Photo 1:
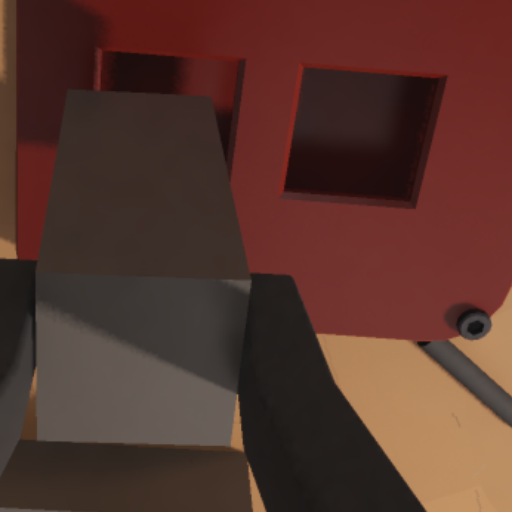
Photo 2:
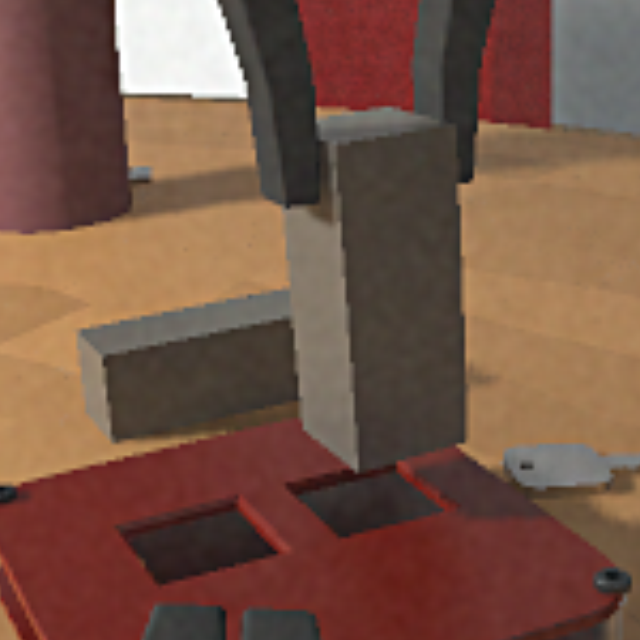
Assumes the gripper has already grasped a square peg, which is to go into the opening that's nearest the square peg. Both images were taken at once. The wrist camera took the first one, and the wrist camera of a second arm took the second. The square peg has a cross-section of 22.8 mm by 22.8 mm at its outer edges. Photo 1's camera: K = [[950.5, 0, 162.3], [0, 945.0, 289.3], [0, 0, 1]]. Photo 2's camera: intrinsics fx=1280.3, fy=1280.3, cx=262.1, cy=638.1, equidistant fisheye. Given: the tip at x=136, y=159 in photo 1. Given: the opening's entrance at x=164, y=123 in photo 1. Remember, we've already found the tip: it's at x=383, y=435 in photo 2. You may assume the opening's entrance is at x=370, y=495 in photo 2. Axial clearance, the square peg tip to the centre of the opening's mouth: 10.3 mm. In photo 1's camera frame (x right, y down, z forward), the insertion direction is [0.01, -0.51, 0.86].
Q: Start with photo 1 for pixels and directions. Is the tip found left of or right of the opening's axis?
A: Left
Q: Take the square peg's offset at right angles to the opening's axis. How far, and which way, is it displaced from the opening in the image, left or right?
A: 4 mm left
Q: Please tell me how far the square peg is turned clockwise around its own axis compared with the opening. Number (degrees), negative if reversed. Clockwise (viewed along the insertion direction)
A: -1
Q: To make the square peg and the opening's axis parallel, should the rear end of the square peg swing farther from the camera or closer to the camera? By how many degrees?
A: 0 degrees
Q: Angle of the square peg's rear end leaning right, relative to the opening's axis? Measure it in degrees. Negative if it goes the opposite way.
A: 2
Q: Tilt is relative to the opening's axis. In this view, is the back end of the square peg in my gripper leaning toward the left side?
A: No
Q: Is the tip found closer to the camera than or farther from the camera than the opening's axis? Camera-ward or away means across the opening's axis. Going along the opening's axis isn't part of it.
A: Farther
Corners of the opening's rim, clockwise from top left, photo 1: x=101, y=51, x=239, y=63, x=223, y=189, x=94, y=179
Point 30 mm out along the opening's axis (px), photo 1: x=163, y=196
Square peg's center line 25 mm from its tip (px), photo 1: x=137, y=227
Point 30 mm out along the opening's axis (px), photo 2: x=366, y=344
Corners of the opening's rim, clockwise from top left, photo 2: x=289, y=485, x=395, y=459, x=455, y=506, x=342, y=535
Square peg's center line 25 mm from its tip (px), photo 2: x=375, y=309
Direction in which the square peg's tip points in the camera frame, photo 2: [0.10, 0.83, 0.55]
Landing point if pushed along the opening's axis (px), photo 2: x=384, y=484
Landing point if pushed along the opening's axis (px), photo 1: x=138, y=136
